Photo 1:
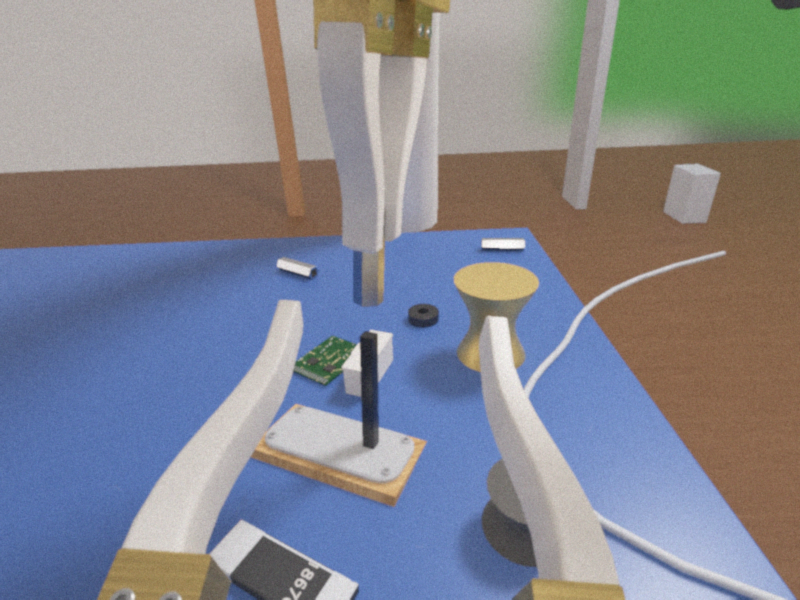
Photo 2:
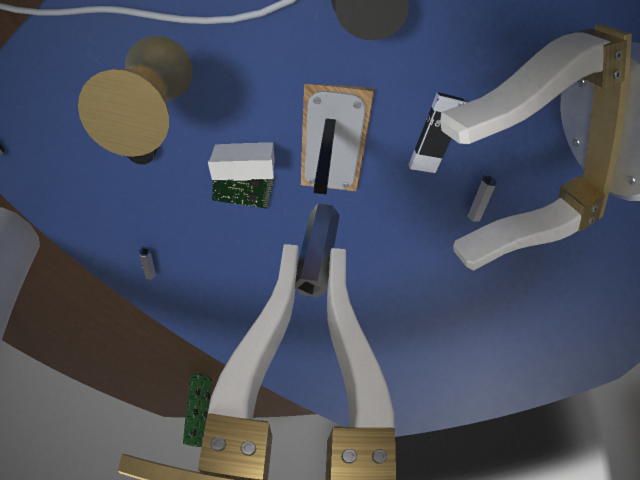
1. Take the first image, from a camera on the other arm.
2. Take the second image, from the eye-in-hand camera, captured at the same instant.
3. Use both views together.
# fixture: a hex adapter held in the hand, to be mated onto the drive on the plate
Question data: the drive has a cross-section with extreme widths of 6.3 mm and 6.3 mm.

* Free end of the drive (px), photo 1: [368, 334]
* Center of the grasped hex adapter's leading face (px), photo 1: [368, 302]
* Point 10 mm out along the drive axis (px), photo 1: [368, 314]
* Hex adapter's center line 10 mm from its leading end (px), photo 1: [368, 279]
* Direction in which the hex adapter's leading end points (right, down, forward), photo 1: [-0.03, 0.94, 0.33]
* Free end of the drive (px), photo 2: [320, 189]
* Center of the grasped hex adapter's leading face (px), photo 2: [325, 213]
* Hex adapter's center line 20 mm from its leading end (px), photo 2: [317, 247]
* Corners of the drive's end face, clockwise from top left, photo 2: [314, 183], [327, 184], [326, 194], [313, 193]
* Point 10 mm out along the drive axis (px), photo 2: [318, 203]
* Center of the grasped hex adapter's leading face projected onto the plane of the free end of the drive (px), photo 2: [328, 186]
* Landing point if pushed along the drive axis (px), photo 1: [369, 339]
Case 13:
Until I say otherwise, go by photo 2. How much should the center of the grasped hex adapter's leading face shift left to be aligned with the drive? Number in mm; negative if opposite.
3.6
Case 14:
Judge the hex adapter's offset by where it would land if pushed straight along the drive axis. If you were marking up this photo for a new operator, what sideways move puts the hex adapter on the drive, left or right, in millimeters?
Left, 3.6 mm
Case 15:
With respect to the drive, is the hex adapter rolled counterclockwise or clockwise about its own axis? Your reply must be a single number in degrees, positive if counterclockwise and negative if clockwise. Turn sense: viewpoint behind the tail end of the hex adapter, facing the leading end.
-27
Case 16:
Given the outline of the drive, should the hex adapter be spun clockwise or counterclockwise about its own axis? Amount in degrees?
27° counterclockwise
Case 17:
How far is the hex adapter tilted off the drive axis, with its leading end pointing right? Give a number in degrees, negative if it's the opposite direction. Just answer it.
4
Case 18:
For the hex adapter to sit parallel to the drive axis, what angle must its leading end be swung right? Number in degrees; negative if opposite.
-4
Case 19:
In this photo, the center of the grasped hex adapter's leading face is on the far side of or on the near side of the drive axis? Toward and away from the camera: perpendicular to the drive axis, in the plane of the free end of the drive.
Near side
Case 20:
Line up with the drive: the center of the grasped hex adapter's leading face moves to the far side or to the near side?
Far side
